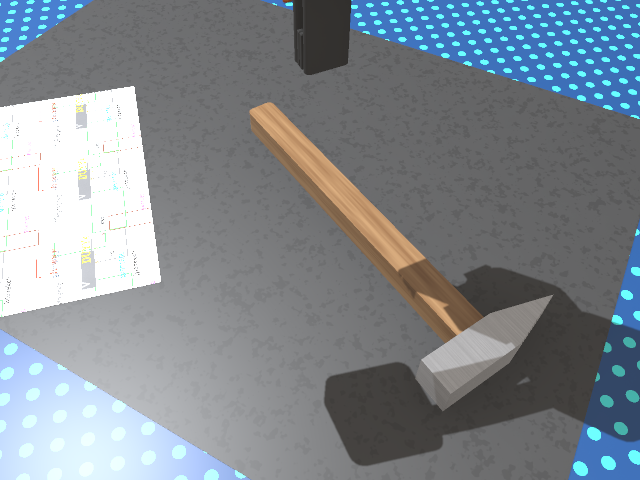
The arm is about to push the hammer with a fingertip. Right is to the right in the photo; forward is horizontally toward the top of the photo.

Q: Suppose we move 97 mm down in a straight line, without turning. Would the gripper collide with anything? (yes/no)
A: no
